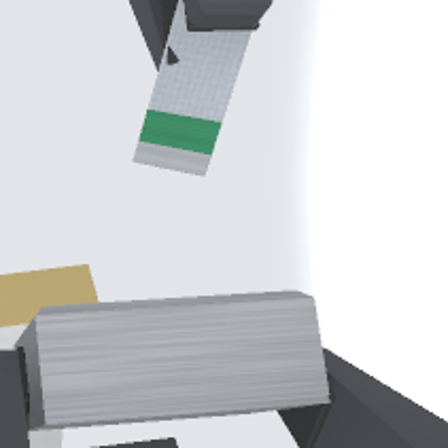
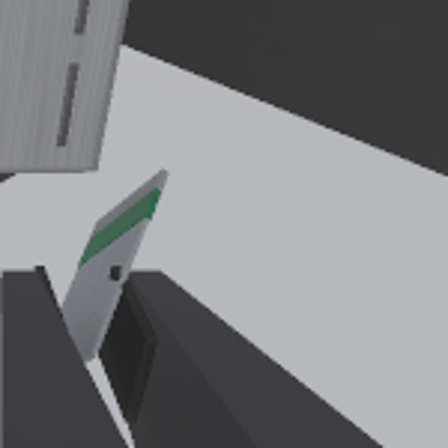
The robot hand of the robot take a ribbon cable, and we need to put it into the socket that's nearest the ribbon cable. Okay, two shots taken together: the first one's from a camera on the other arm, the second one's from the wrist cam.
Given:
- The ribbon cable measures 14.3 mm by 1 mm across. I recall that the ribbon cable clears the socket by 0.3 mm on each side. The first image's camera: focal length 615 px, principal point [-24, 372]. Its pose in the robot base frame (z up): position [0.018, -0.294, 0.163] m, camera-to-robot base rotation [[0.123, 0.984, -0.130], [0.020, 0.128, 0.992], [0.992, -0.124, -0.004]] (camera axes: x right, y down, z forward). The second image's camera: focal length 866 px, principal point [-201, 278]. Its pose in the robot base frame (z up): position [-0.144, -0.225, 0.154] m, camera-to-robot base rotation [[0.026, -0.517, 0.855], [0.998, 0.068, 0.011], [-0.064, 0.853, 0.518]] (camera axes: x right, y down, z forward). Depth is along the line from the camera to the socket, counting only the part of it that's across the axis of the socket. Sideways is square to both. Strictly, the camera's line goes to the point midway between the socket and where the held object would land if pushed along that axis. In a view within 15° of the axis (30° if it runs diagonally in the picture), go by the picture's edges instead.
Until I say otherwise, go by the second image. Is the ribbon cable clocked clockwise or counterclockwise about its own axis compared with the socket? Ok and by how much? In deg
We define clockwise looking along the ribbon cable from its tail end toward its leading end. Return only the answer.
clockwise, 28°
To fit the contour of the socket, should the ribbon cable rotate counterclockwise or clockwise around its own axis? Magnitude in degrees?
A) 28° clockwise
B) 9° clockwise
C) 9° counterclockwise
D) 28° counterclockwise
D
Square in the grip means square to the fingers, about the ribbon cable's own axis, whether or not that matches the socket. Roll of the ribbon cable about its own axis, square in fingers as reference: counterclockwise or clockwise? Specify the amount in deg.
clockwise, 24°
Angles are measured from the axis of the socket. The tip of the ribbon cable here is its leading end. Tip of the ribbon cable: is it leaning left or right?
Right.
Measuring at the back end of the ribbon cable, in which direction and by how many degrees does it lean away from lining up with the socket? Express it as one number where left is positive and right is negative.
+31°
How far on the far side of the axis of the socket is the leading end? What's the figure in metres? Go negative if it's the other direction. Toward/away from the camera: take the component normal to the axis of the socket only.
0.002
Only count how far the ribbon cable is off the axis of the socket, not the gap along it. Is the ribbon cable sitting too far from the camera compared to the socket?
Yes
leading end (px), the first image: [167, 169]
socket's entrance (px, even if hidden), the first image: [186, 317]
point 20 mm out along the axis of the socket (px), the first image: [173, 216]
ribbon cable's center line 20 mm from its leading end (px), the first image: [201, 59]
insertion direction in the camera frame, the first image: [0.08, 0.99, -0.13]
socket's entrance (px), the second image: [68, 107]
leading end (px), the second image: [131, 198]
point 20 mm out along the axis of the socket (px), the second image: [98, 158]
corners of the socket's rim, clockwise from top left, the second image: [70, 64], [79, 64], [66, 147], [57, 147]
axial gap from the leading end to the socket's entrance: 0.031 m
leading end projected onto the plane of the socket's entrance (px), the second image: [79, 112]
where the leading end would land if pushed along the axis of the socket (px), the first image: [187, 319]
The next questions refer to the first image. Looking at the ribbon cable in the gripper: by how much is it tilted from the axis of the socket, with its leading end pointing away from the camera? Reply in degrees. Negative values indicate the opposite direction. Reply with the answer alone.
20
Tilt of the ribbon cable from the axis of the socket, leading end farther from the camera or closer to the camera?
farther
